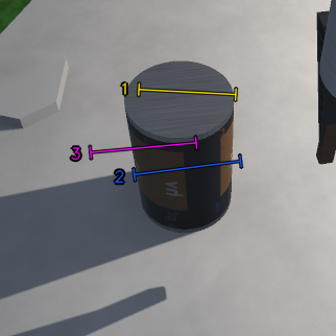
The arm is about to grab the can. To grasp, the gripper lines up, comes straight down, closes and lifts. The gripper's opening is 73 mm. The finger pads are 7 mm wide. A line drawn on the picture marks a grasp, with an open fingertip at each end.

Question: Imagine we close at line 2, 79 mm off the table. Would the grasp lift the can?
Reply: No.
